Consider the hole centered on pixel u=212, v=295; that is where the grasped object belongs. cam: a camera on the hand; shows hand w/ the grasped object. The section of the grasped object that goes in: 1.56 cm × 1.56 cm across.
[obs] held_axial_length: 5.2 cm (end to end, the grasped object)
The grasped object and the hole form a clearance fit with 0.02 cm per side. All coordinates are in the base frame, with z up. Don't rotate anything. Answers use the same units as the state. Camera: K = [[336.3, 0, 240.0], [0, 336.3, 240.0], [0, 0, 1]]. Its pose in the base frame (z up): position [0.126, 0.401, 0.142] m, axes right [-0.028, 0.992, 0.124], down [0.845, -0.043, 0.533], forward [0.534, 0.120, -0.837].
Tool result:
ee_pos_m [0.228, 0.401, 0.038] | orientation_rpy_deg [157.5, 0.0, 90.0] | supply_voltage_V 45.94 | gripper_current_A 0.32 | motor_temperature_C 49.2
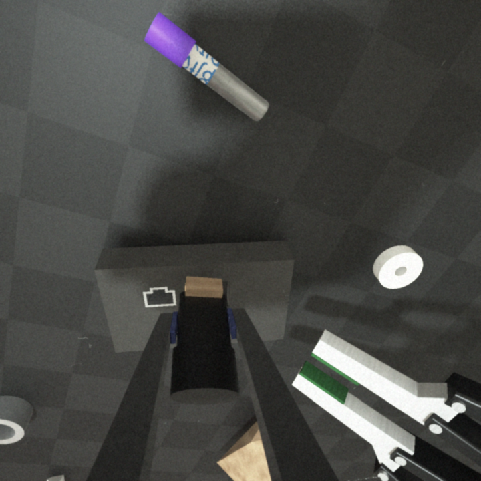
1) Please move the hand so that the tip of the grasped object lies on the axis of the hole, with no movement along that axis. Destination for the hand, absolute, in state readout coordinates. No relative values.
[0.238, 0.406, 0.038]
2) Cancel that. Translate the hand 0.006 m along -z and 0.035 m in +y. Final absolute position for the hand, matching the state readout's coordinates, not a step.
[0.228, 0.436, 0.032]
